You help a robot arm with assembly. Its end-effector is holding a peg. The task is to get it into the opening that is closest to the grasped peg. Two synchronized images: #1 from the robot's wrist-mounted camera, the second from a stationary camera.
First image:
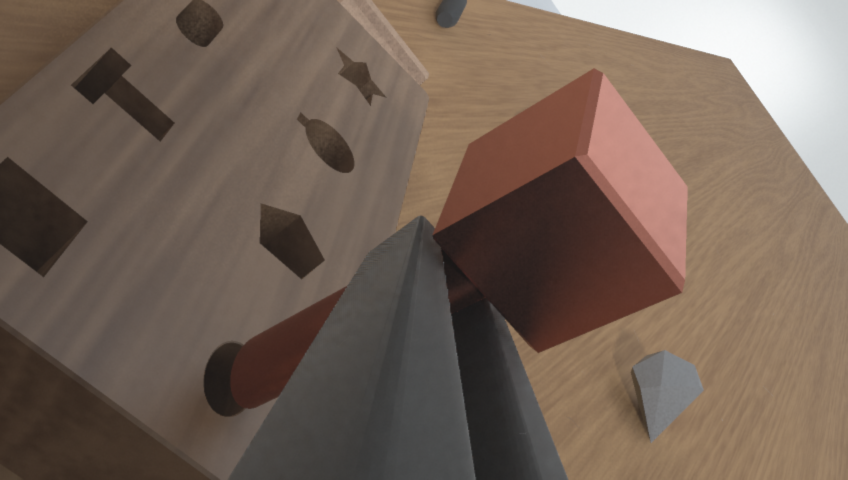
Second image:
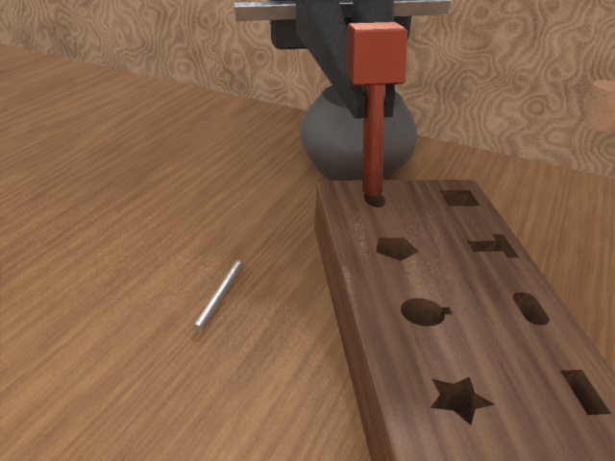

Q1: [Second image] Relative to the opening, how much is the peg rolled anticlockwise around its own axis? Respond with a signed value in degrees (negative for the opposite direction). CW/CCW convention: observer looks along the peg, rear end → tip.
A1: -2

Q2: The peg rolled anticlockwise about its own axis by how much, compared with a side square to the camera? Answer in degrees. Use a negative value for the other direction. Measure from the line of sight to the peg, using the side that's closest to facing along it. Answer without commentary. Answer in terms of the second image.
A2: 10

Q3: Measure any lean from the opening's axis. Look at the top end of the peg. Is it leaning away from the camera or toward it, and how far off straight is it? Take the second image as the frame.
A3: Away from the camera, 7 degrees

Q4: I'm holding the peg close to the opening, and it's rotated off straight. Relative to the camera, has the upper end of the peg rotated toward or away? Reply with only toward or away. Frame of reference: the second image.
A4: away

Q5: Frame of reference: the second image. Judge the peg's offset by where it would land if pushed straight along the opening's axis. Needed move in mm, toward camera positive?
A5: -0.7 mm

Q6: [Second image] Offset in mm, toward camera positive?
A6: 0.7 mm
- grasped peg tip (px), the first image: (257, 370)
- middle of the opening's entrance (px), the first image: (231, 377)
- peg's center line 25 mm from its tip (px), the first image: (351, 321)
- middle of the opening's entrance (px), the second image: (374, 198)
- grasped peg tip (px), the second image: (372, 189)
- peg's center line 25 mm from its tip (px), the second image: (373, 143)
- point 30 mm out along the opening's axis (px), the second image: (381, 145)
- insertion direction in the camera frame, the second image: [-0.06, 0.85, 0.53]
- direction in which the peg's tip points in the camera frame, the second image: [0.02, 0.91, 0.41]
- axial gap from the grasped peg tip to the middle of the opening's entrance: 0.52 cm
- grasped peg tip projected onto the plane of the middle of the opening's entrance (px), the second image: (371, 198)
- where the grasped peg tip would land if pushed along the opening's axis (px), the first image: (239, 383)
